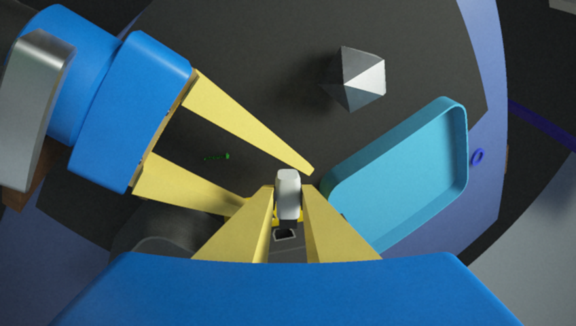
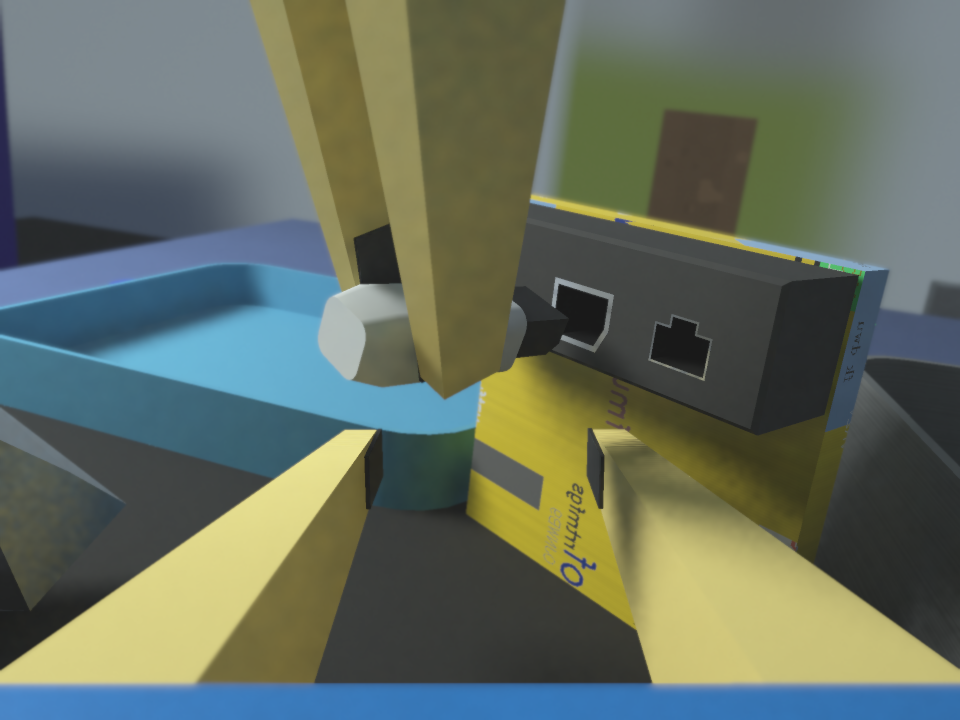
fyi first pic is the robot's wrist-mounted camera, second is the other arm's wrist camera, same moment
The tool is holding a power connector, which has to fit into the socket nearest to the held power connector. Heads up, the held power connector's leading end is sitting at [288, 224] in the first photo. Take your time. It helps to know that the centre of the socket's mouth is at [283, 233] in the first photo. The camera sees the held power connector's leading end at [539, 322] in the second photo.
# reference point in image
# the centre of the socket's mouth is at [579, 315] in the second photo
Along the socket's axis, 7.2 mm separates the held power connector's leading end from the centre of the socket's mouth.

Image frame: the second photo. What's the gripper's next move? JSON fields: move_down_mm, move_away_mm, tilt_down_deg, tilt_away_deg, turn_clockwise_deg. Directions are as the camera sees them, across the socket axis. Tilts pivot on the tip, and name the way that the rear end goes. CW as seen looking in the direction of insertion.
{"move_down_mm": -0.5, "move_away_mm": -4.5, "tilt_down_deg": 1, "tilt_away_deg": 3, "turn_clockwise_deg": -15}
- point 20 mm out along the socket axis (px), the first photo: [283, 214]
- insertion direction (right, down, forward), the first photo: [-0.02, 0.85, 0.53]
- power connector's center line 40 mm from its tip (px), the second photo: [379, 335]
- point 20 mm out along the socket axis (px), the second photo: [507, 323]
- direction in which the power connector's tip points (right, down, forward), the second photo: [0.73, -0.09, 0.67]
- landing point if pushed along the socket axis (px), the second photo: [564, 319]
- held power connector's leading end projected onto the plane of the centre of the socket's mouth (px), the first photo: [287, 230]

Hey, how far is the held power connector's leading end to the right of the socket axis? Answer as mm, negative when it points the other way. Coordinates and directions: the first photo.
3

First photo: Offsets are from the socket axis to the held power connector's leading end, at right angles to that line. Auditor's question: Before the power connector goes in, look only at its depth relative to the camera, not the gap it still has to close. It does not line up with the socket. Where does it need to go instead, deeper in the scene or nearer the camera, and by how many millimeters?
Nearer the camera, 3 mm

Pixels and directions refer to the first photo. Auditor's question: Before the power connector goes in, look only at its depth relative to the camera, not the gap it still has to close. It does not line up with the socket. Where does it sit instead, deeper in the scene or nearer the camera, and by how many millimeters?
Deeper in the scene, 3 mm
